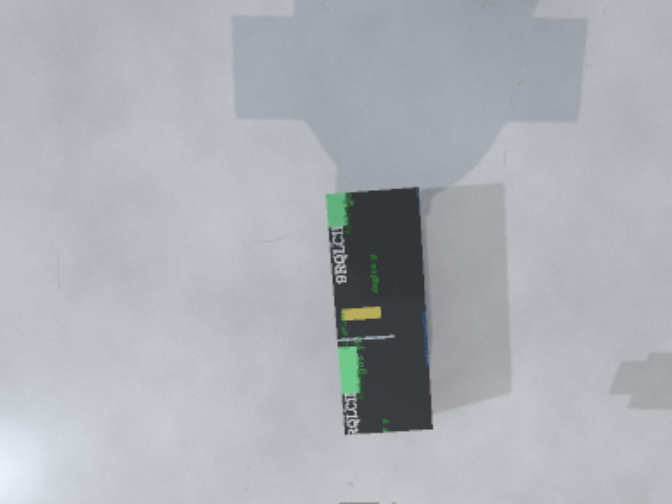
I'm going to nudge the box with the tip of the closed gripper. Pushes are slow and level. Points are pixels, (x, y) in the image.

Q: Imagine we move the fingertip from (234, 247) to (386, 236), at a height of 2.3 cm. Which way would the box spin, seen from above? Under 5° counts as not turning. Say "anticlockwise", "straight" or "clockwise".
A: clockwise
